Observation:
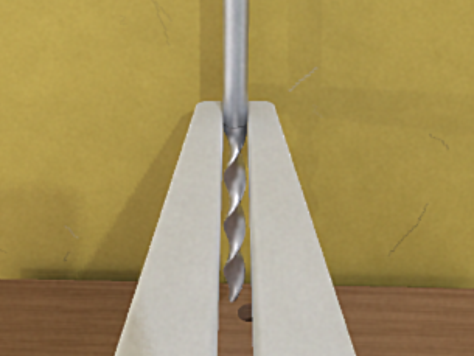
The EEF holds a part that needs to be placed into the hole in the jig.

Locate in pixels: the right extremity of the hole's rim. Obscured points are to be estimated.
[262, 311]

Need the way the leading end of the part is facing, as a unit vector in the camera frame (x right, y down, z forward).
[-0.01, 0.87, 0.49]

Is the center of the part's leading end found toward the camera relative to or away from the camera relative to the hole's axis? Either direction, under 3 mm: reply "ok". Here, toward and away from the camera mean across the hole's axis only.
ok

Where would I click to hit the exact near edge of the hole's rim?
[250, 321]

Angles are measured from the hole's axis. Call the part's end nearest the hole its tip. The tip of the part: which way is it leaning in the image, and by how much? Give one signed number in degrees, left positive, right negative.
4°

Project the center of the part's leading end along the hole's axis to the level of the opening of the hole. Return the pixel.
[235, 317]

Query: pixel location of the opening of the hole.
[249, 312]

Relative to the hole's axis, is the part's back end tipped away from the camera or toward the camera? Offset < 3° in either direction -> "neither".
neither

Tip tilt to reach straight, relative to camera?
2° away from the camera.

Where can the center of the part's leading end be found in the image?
[234, 294]

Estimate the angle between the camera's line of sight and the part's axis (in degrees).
48°

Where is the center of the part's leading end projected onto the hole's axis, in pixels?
[248, 290]
